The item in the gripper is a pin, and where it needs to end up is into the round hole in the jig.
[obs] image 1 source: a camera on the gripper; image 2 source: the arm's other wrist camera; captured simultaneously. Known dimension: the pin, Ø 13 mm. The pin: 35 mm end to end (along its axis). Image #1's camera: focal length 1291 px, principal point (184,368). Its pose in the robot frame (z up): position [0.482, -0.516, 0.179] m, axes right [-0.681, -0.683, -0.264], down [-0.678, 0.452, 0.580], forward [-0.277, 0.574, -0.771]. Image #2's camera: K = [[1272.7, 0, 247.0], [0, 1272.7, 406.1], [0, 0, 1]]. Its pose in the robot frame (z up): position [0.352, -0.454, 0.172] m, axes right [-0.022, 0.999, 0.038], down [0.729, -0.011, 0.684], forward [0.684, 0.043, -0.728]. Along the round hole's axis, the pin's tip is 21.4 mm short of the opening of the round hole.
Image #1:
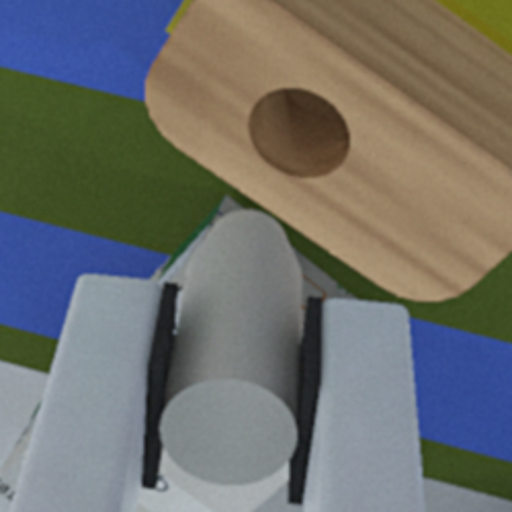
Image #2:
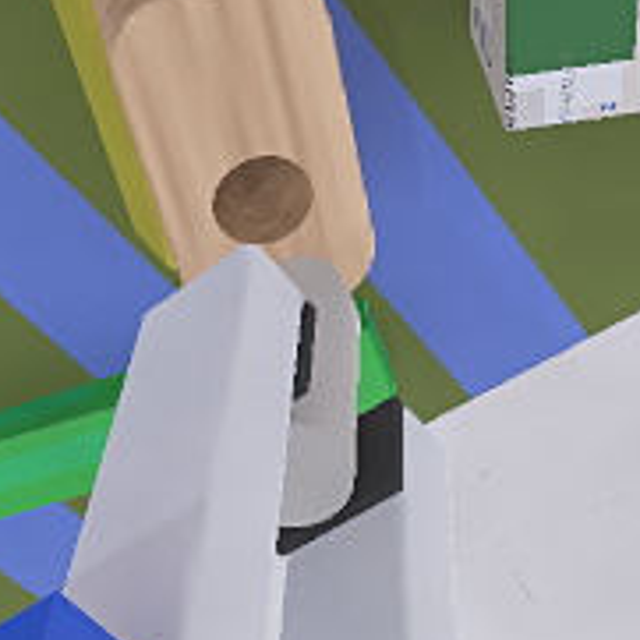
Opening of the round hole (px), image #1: (298,134)
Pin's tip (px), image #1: (247,243)
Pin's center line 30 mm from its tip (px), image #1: (231,400)
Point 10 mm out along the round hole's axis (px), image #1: (275,179)
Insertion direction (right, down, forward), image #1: [0.34, -0.67, 0.66]
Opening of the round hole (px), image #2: (262,201)
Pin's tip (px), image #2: (306,288)
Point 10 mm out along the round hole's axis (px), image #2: (279,243)
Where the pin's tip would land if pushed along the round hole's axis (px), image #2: (268,195)
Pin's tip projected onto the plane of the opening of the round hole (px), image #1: (299,141)
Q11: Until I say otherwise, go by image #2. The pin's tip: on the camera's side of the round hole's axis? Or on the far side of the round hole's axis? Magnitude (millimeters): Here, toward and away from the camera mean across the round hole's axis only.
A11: Camera's side, 1 mm
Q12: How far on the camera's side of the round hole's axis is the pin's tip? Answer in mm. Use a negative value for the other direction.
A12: +1
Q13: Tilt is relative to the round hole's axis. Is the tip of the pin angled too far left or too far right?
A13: Too far right
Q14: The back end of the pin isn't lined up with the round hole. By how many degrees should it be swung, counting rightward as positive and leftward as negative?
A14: +14.1°
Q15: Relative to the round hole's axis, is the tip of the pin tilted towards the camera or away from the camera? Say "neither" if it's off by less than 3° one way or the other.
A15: Away
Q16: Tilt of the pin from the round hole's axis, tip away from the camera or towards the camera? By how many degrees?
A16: Away, 10.1°
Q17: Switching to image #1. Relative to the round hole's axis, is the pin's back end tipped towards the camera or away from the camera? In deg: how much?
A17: Towards, 13.7°
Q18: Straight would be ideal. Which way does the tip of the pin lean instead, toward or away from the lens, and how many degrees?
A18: Away from the lens, 13.7°
